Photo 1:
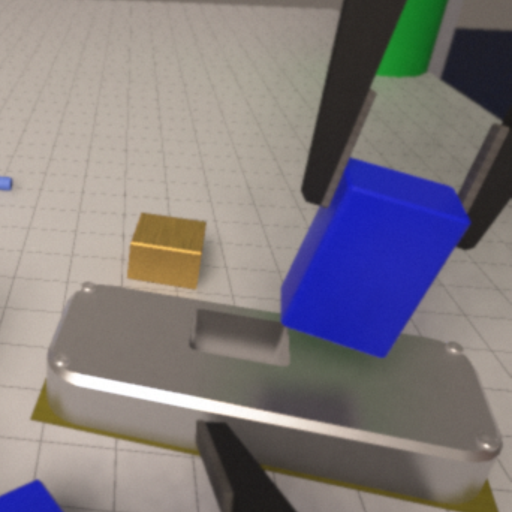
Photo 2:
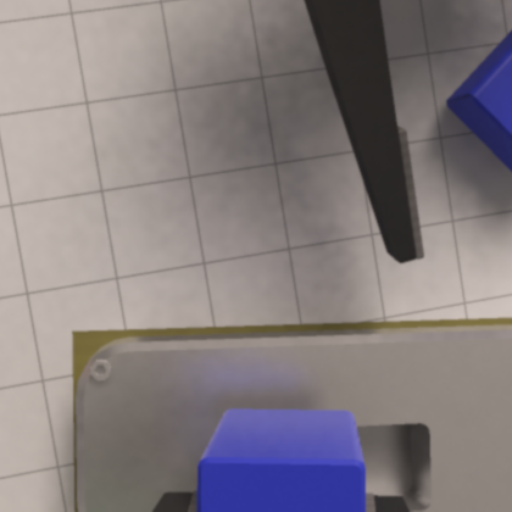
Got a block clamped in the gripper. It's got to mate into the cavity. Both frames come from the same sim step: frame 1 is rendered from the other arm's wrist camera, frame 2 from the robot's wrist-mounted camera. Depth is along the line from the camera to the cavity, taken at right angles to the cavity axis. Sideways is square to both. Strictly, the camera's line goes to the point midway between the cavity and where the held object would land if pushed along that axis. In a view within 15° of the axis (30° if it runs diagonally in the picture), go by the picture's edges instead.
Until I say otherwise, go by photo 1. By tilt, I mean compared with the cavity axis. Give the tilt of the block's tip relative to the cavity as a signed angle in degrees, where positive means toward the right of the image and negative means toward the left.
-10°
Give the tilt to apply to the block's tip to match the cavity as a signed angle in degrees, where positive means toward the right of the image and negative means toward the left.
+10°
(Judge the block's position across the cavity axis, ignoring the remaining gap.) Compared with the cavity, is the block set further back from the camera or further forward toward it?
Further forward
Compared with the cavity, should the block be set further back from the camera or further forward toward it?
Further back
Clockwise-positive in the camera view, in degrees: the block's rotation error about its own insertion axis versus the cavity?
2°
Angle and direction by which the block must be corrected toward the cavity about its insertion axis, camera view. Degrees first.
2° counterclockwise
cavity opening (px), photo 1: (239, 336)
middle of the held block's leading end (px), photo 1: (329, 322)
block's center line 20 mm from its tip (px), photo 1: (362, 261)
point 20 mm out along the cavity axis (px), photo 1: (250, 280)
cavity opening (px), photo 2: (371, 469)
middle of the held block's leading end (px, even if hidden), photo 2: (288, 454)
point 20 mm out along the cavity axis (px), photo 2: (394, 491)
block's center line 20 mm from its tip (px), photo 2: (285, 481)
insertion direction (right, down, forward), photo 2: [-0.15, 0.04, 0.99]
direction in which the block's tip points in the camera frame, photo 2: [0.03, 0.00, 1.00]
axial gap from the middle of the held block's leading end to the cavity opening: 16 mm
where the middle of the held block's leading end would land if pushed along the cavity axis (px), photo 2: (277, 440)
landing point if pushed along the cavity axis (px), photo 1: (316, 367)
